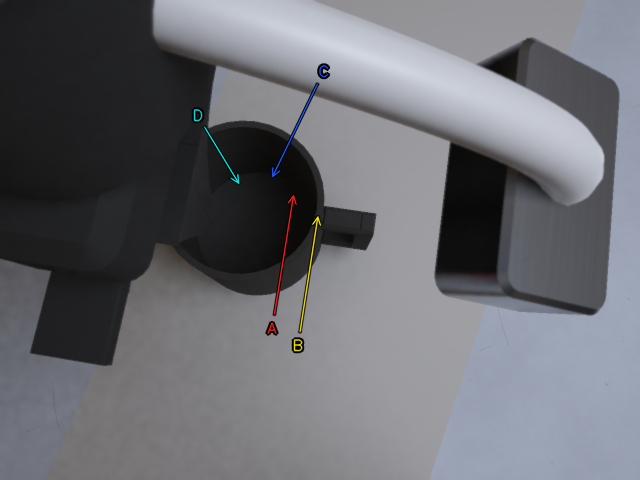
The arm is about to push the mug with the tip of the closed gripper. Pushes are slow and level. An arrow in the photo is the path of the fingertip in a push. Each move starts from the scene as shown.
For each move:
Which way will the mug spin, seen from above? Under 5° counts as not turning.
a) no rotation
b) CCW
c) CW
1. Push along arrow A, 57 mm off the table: b
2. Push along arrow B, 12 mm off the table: b
